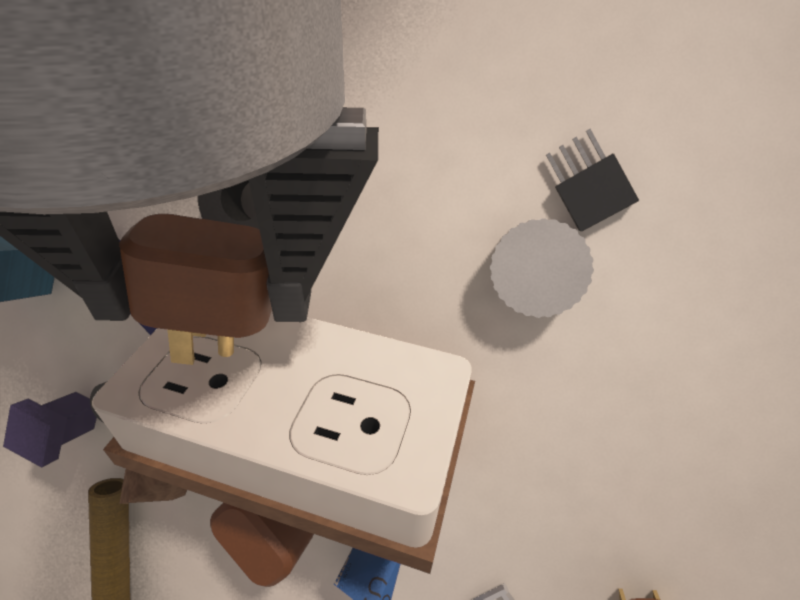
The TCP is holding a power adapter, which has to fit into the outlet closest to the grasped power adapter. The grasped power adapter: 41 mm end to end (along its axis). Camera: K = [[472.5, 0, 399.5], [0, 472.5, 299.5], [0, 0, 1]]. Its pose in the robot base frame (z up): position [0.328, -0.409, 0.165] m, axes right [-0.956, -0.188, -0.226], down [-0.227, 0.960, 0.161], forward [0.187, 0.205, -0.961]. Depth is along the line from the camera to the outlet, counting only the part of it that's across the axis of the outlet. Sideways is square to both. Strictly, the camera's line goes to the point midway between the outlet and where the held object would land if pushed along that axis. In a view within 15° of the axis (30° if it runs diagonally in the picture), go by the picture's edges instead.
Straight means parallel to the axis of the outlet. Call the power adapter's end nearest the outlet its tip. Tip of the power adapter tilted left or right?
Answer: Left

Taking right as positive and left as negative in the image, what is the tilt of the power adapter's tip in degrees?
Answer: -11.9°

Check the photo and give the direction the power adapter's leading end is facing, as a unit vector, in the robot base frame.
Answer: [0.12, 0.92, -0.38]

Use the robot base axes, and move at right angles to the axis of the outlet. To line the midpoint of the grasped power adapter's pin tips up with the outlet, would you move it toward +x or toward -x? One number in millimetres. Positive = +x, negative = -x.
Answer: 0.5

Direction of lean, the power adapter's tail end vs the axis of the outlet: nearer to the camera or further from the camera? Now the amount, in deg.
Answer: further, 1.2°

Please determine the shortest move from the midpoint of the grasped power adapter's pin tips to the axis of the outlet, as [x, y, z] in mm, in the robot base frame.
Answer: [0.5, 2.6, 4.1]

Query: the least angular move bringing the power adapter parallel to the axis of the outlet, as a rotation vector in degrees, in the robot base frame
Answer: [-10, 4, 6]

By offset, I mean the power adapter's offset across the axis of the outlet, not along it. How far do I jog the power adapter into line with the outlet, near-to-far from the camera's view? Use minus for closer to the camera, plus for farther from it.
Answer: -2.9 mm

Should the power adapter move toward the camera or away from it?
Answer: toward

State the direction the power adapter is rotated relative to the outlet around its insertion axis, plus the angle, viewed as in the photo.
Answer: counterclockwise, 18.5°

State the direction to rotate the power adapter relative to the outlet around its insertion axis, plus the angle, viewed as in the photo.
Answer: clockwise, 18.5°
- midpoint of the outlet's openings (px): [202, 376]
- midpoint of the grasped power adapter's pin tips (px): [206, 350]
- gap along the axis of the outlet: 7.3 mm
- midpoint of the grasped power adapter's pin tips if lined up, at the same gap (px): [196, 361]
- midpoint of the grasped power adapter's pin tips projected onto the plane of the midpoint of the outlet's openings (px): [212, 365]
